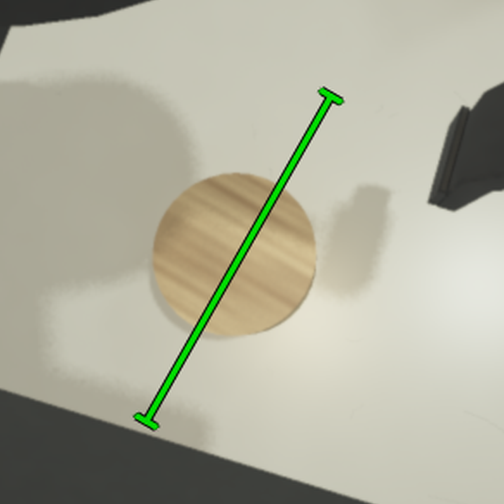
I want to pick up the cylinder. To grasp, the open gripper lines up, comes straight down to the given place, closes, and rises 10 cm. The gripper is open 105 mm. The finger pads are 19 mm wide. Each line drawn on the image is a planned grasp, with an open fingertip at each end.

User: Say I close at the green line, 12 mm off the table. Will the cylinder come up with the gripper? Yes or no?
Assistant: Yes
